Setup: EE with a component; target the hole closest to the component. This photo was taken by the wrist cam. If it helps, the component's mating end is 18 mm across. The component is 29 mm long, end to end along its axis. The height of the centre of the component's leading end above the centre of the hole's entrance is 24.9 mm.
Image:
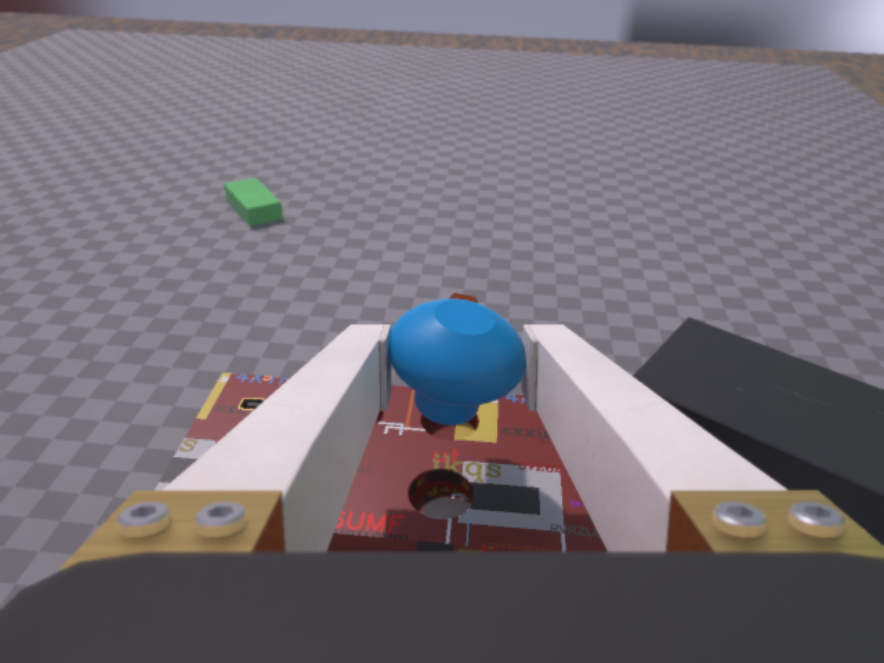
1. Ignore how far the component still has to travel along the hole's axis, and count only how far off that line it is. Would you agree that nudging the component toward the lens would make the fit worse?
No
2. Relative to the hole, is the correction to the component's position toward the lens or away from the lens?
Toward the lens
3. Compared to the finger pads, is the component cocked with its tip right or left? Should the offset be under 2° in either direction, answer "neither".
Left
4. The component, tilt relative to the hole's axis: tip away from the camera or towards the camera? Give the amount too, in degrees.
0°
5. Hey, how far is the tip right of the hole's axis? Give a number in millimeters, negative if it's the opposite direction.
0
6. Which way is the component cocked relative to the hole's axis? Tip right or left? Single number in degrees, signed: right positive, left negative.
-8
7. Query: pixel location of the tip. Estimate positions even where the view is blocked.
(445, 403)
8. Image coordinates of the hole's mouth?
(441, 492)
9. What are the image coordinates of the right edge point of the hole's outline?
(474, 493)
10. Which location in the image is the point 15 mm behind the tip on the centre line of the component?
(455, 360)
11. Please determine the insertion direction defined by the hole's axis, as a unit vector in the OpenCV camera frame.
[-0.02, 0.83, 0.56]
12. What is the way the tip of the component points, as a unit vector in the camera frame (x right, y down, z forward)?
[-0.16, 0.81, 0.56]
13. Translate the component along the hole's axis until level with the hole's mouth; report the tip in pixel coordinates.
(443, 468)
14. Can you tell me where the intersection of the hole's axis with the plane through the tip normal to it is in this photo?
(443, 427)
